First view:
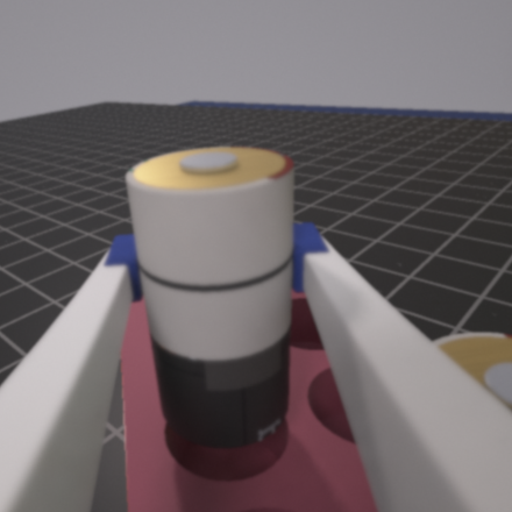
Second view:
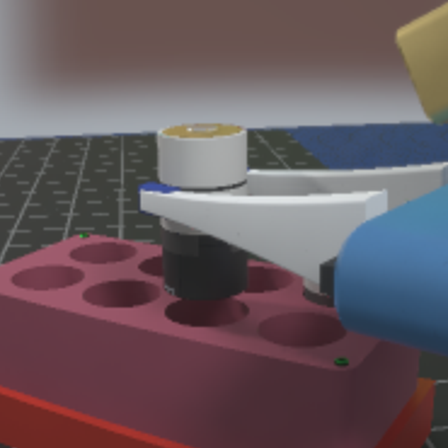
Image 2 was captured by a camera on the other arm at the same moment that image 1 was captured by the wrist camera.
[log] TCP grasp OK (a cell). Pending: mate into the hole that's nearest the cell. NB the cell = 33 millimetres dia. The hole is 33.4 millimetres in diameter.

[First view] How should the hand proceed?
It's lined up and straight, so slide it straight in.
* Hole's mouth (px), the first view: (225, 427)
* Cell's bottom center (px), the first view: (224, 398)
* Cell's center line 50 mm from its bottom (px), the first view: (212, 217)
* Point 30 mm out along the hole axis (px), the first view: (220, 336)
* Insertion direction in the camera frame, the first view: [0.08, 0.89, 0.46]
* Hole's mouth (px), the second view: (206, 310)
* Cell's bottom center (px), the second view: (206, 285)
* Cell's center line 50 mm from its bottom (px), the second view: (202, 159)
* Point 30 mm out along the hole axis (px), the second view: (205, 237)
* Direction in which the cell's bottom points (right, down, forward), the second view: [0.03, 0.98, 0.20]
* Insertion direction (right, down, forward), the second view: [0.03, 0.98, 0.19]
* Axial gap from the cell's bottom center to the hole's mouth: 10.3 mm
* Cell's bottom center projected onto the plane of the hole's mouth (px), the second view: (206, 310)
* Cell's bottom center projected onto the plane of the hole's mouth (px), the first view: (225, 427)
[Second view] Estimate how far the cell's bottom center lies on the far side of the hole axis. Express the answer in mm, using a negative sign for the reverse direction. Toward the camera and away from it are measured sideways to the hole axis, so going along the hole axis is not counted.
0.0
